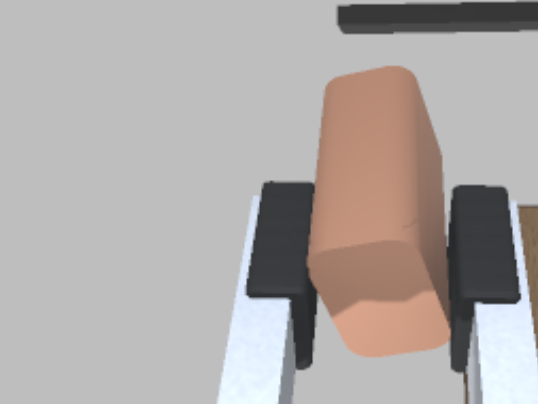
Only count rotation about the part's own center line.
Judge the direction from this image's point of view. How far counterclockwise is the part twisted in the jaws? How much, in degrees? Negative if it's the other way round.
16.4

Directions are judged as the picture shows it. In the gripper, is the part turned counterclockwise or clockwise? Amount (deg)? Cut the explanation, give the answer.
Counterclockwise, 16.4°

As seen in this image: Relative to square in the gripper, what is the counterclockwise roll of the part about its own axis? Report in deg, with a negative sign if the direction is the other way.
16.4
